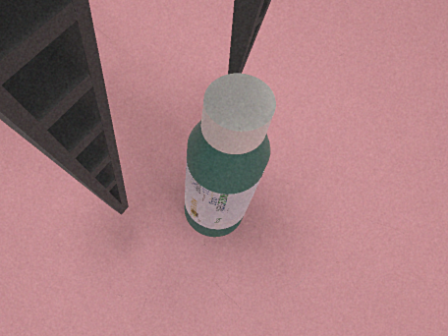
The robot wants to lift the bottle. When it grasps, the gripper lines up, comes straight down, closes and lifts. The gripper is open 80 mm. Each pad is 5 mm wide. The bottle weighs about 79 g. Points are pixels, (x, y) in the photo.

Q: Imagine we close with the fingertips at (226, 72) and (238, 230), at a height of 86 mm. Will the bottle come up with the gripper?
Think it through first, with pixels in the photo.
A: Way in: clear.
The fingers overlap it by 20 mm from their tips.
Width at the pads: 30 mm
Once gripped, the pads press on it about 10° from head-on.
Weight: about 79 g
Center of mass: (222, 174), 1 mm horizontally from the middle of where it's gripped
The pads can hold that.
Answer: Yes
